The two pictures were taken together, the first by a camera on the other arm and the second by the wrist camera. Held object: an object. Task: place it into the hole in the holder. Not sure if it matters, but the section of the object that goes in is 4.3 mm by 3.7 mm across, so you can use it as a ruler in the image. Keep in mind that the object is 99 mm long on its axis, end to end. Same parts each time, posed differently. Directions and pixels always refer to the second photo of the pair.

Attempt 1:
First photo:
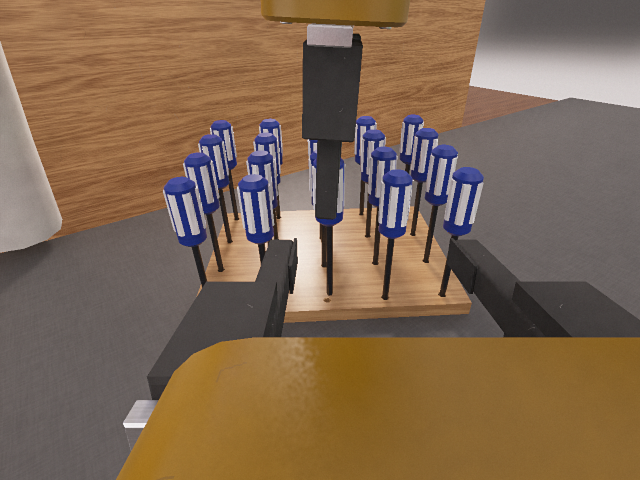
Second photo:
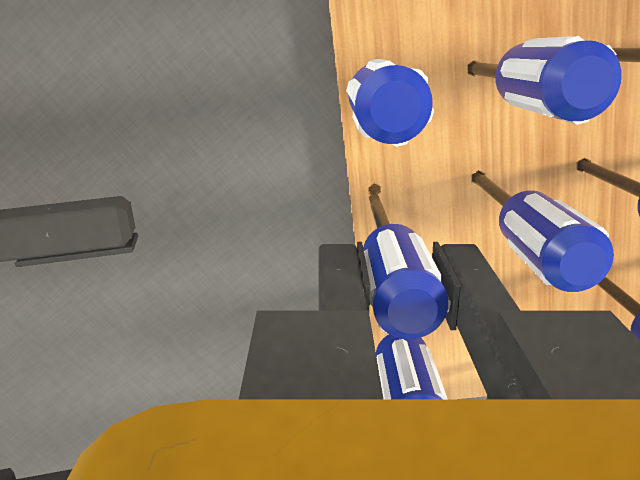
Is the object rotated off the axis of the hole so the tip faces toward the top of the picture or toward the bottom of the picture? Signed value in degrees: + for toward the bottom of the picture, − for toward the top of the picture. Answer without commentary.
0

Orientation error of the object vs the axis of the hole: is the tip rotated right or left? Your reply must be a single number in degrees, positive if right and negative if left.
0

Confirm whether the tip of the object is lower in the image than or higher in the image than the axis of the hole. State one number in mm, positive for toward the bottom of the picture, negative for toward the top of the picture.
1.8
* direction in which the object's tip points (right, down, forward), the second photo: [0.01, -0.32, 0.95]

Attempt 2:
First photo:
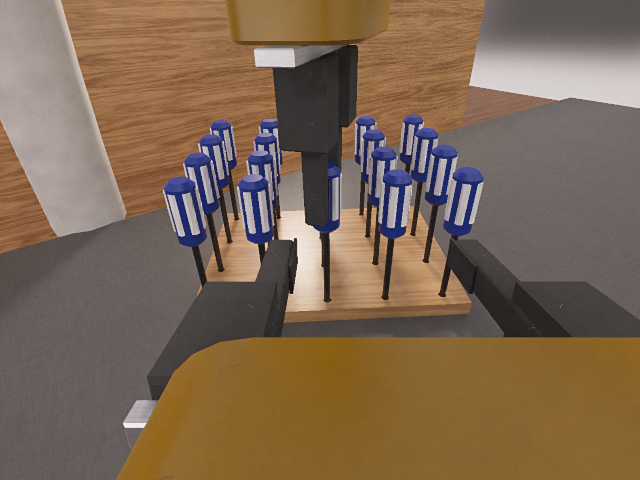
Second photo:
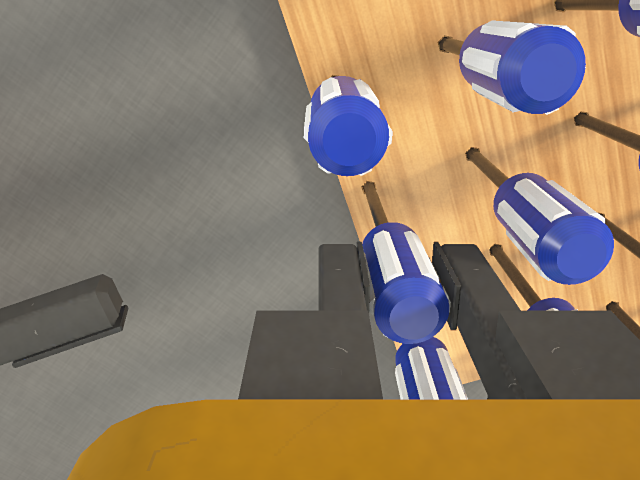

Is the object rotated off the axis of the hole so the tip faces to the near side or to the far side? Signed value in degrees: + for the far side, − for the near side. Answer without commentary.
0

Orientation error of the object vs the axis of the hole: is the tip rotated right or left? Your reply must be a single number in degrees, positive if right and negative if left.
-1

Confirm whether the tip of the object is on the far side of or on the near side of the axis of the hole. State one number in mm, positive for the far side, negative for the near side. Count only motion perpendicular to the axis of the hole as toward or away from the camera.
-0.2
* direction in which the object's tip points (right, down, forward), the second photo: [-0.02, -0.37, 0.93]

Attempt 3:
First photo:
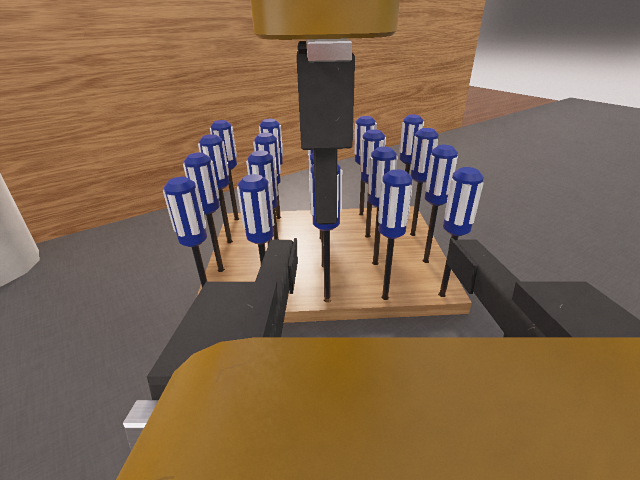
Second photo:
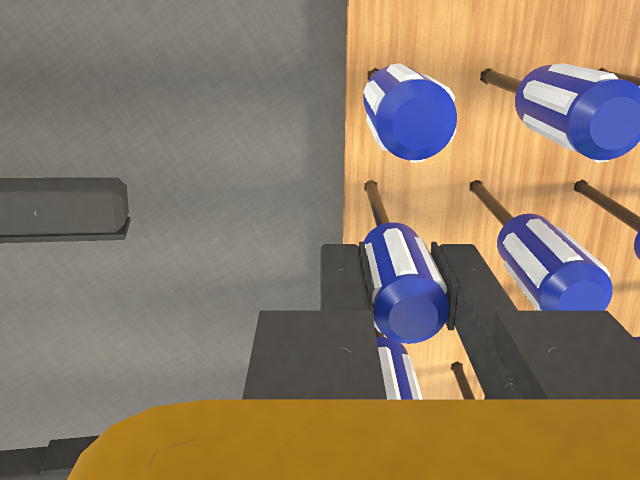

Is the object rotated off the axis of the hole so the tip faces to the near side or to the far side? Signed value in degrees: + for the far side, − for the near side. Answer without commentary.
0

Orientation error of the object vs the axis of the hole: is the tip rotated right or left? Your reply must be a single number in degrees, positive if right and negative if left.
0

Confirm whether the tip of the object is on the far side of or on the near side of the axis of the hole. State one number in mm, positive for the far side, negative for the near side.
-0.1
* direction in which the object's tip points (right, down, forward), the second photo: [-0.01, -0.37, 0.93]

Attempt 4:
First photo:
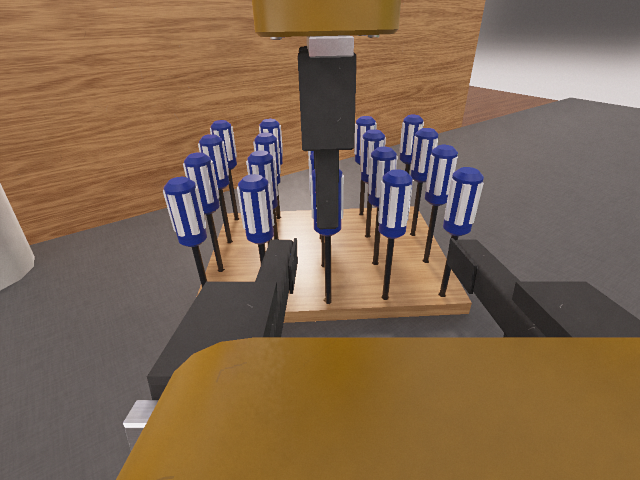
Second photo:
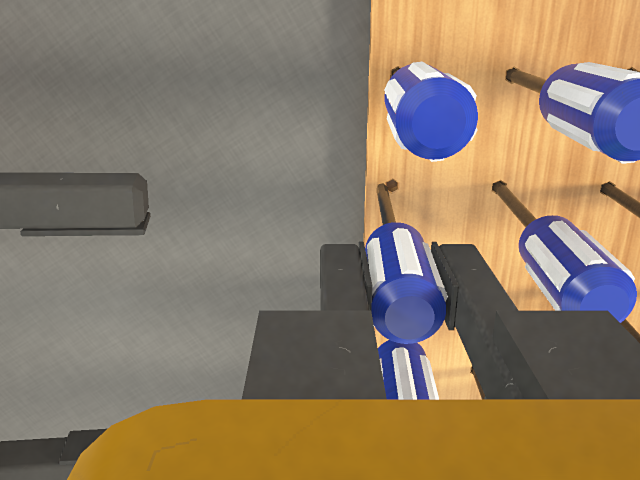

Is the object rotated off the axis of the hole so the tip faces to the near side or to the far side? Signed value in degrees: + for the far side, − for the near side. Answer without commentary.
0

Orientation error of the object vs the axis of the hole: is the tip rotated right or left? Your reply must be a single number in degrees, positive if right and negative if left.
0
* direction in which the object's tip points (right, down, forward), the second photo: [0.04, -0.37, 0.93]

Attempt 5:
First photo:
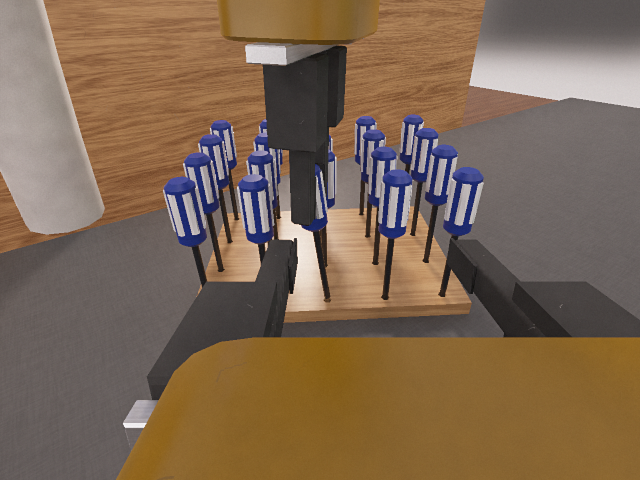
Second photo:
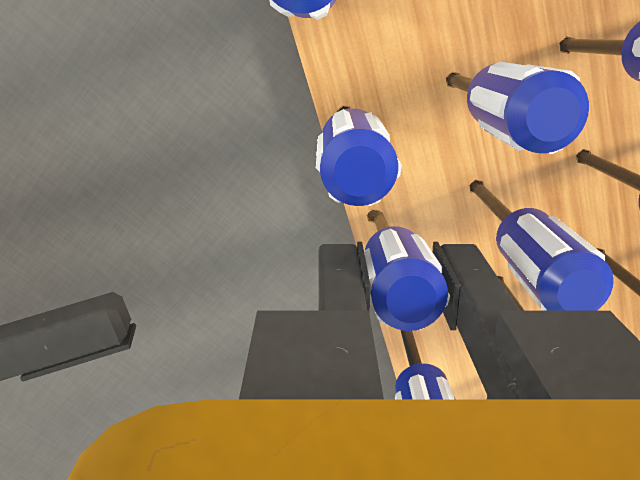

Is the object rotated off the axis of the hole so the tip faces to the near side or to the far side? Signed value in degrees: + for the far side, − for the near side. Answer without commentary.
7
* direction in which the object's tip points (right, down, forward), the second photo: [0.03, -0.23, 0.97]
